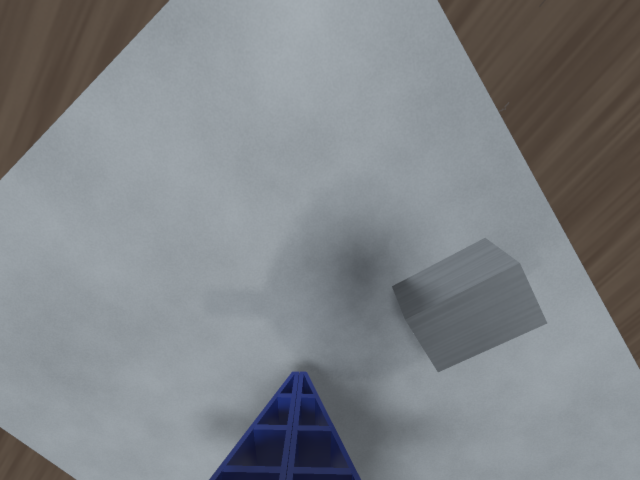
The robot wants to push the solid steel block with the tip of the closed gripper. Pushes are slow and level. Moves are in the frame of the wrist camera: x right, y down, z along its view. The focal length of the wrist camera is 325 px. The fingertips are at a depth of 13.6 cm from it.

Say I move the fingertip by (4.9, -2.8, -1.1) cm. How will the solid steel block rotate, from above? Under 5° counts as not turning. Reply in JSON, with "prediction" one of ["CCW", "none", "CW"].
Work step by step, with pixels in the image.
The push goes from (299, 382) to (424, 322).
In the image, it goes mostly right.
The center of mass is at (462, 303).
The push's line passes through the center of mass.
Pushing right, through the center of mass, slides it with almost no turn.
Answer: {"prediction": "none"}
